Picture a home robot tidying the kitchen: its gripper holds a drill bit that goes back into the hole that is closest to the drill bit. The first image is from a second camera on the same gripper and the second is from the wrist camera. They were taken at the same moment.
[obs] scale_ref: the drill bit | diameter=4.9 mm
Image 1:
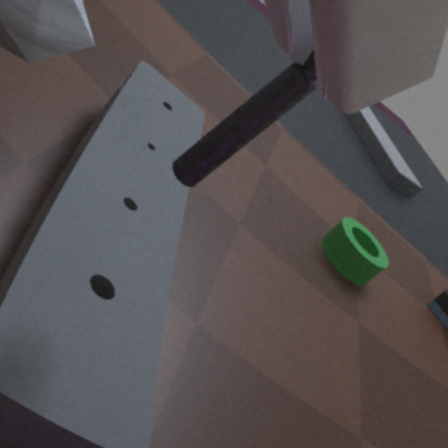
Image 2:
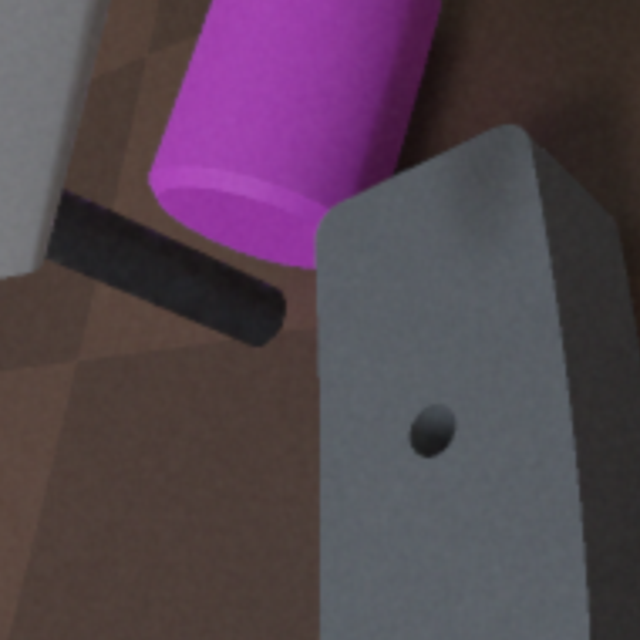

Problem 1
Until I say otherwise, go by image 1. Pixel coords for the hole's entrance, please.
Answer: [102, 287]

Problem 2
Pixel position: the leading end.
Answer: [181, 175]

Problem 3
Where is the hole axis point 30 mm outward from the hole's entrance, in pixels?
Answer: [205, 177]

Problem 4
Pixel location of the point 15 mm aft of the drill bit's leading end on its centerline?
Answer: [255, 115]

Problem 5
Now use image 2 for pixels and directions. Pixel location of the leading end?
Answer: [268, 318]

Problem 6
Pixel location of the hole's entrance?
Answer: [432, 430]

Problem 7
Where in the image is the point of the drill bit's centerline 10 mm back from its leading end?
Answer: [165, 273]

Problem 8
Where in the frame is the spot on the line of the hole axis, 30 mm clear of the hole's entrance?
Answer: [218, 308]

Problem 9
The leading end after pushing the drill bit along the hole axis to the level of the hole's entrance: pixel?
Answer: [457, 430]

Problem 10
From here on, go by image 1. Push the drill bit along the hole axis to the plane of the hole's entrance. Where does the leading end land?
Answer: [90, 275]

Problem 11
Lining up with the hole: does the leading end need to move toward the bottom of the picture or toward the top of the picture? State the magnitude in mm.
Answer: 2.8 mm down

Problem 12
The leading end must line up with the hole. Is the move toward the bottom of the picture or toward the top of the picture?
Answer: Down

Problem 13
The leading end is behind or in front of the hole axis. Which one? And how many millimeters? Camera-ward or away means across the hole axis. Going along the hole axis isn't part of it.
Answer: 0.0 mm

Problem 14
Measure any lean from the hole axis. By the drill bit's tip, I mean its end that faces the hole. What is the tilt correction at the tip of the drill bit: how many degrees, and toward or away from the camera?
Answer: 2° away from the camera

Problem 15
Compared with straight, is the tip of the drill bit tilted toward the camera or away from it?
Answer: The tip is tilted 2° toward the camera.
